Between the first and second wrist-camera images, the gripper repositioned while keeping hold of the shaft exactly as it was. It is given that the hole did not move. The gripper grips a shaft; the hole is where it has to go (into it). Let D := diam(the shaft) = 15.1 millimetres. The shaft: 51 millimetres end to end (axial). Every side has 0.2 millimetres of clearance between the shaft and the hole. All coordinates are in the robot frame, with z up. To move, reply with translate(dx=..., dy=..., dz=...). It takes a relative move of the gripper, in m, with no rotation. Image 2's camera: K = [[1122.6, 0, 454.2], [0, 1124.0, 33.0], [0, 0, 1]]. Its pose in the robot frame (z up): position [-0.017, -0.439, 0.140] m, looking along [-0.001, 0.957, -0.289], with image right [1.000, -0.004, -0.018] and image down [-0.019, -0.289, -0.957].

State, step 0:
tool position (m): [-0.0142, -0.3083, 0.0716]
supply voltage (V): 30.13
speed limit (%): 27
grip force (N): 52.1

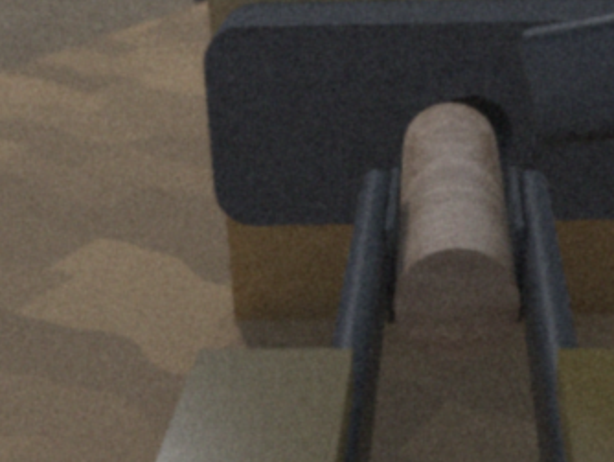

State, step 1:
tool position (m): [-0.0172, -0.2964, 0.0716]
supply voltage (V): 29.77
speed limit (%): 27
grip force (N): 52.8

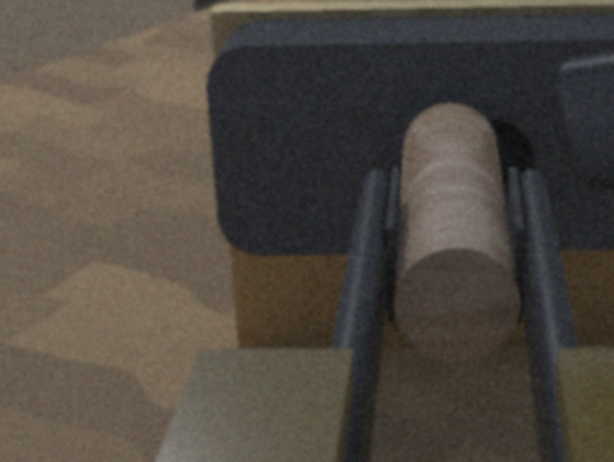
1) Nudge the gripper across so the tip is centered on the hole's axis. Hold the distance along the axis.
translate(dx=0.0068, dy=0.0000, dz=-0.0051)
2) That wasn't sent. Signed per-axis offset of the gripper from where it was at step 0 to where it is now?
[-0.0030, 0.0119, 0.0000]
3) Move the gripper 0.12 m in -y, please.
translate(dx=0.0000, dy=-0.1200, dz=0.0000)
